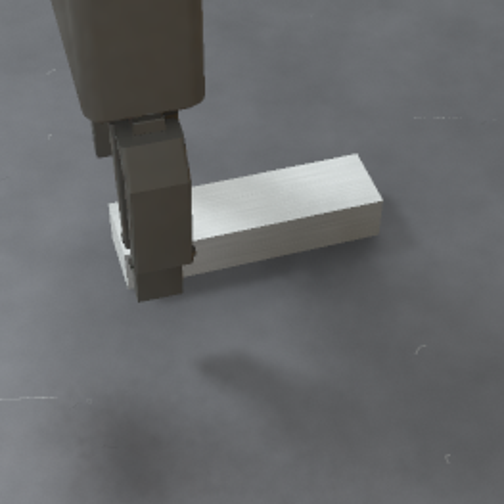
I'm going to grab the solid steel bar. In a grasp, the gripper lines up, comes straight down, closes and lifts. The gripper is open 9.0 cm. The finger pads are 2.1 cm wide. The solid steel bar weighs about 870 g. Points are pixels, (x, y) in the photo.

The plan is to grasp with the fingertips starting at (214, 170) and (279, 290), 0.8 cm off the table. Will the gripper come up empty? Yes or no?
No
